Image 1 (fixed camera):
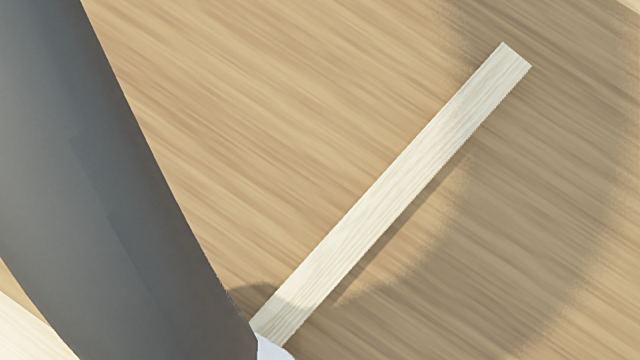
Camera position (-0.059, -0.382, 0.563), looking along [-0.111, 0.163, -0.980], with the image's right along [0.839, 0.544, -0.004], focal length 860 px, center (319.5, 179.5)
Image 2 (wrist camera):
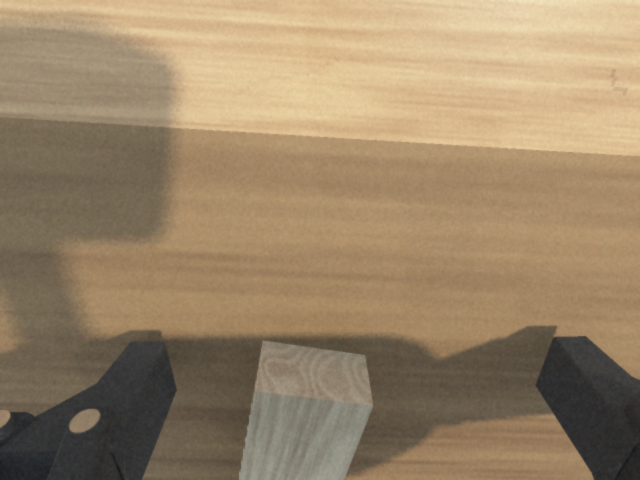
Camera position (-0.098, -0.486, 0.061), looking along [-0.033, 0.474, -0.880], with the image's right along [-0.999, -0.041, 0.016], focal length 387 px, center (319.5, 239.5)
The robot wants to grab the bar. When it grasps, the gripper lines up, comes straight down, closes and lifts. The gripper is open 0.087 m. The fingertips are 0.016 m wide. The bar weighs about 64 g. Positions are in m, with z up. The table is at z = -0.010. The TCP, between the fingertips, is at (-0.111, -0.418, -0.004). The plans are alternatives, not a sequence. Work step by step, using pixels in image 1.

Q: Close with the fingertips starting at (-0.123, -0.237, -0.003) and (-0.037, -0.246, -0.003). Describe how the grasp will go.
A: Open fingertips: (360, 117) and (461, 196)
Their height above the table: 0.007 m
Way in: clear.
The fingers overlap it by 0.008 m from their tips.
Width at the pads: 0.025 m
Once gripped, the pads press on it head-on.
Weight: about 64 g
Center of mass: (381, 205), 0.038 m horizontally from the middle of where it's gripped
The pads can hold that.
Answer: It's held firmly, and lifts cleanly.

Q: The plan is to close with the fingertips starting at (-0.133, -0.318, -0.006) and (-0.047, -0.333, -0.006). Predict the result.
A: Open fingertips: (283, 208) and (379, 298)
Their height above the table: 0.004 m
Way in: clear.
The fingers overlap it by 0.011 m from their tips.
Width at the pads: 0.025 m
Once gripped, the pads press on it head-on.
Weight: about 64 g
Center of mass: (381, 205), 0.047 m horizontally from the middle of where it's gripped
The pads can hold that.
Answer: It's held firmly, and lifts cleanly.
